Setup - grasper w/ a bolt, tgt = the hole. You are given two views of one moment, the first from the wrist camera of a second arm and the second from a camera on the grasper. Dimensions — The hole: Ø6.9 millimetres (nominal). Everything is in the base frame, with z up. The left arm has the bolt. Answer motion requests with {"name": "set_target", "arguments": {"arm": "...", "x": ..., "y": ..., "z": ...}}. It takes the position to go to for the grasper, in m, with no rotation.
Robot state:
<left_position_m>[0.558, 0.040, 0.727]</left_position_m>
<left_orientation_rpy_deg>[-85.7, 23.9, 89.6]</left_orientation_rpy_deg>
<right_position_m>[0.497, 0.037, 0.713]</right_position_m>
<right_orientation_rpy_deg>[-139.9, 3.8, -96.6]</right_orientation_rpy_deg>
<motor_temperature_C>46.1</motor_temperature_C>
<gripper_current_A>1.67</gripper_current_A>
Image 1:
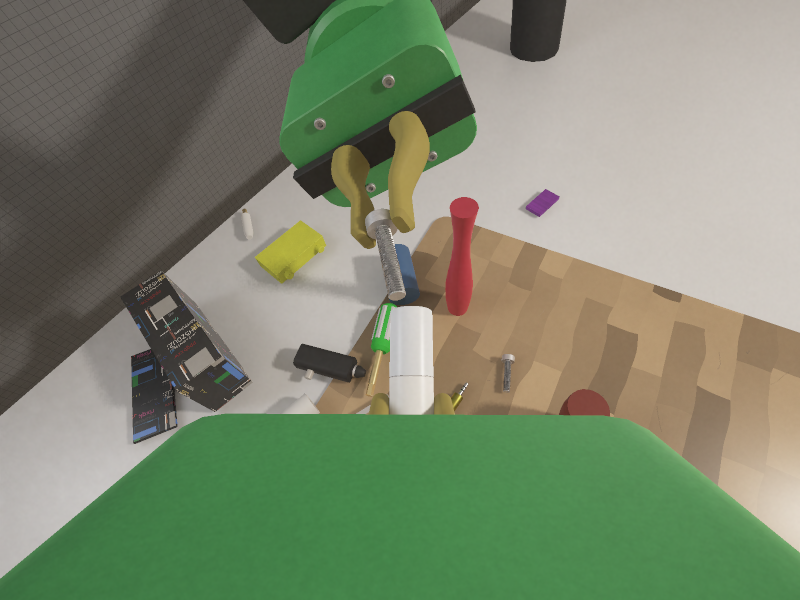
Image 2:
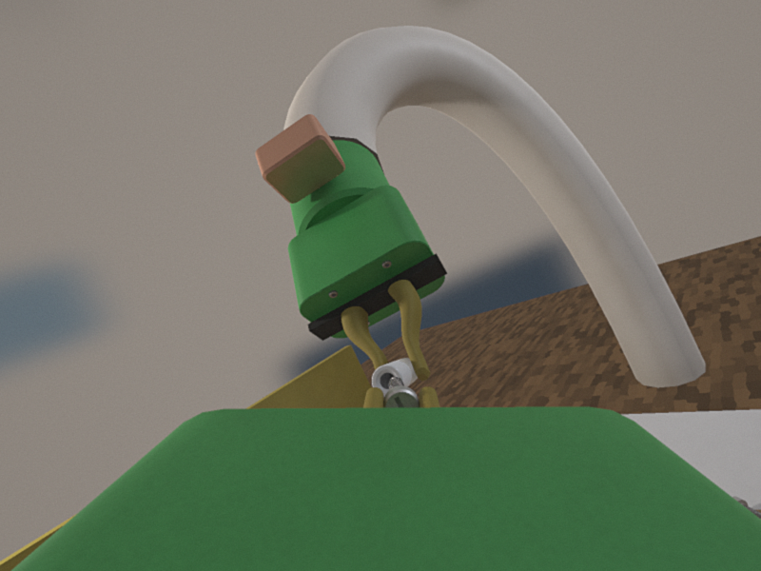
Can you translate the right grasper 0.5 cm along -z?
{"name": "set_target", "arguments": {"arm": "right", "x": 0.497, "y": 0.037, "z": 0.708}}
